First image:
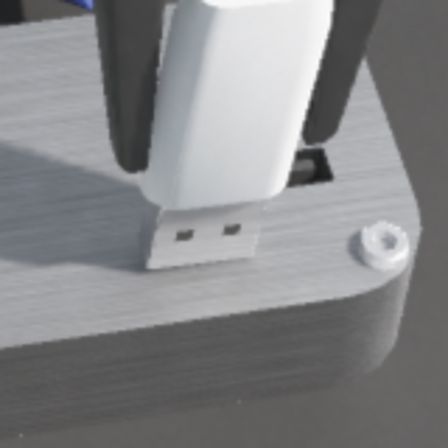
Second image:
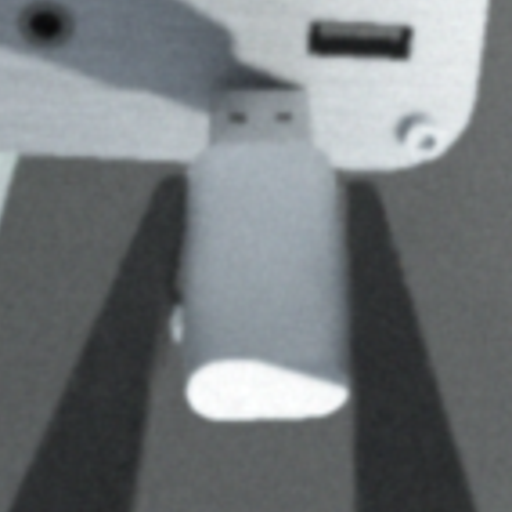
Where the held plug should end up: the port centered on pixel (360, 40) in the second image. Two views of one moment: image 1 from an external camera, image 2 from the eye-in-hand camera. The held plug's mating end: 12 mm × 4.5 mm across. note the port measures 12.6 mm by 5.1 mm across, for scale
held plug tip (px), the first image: [194, 248]
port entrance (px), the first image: [274, 171]
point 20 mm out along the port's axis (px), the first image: [293, 53]
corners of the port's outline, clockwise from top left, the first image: [214, 161], [323, 146], [335, 181], [225, 196]
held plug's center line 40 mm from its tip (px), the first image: [254, 4]
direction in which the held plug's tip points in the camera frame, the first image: [-0.09, 0.59, 0.80]
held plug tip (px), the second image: [259, 105]
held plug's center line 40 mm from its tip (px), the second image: [267, 357]
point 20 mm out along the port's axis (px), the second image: [364, 141]
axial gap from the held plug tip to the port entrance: 1 mm
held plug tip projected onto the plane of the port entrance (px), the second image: [259, 102]
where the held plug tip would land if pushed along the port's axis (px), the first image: [194, 251]
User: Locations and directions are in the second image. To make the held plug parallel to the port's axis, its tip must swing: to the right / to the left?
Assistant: right
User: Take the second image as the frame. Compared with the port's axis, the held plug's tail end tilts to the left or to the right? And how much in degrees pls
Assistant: right, 3.7 degrees
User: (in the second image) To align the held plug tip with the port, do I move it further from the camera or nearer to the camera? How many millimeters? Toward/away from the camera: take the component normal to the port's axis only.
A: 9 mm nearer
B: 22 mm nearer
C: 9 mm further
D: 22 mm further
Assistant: A
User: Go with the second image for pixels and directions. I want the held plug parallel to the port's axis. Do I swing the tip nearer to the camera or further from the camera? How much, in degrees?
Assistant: further, 1.1 degrees
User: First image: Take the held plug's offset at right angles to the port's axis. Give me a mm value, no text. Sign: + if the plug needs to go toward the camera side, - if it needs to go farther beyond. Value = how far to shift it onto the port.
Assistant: -13
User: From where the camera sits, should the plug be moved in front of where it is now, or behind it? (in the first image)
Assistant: behind
